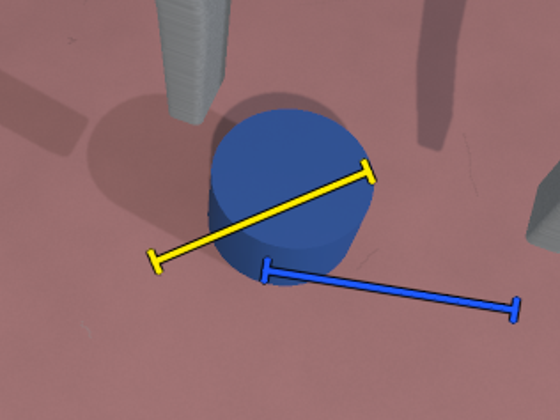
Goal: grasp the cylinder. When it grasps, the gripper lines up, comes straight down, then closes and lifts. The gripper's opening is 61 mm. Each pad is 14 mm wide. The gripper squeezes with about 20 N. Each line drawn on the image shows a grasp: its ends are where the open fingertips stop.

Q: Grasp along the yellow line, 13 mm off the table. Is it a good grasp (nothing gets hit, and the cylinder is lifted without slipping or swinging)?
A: Yes.
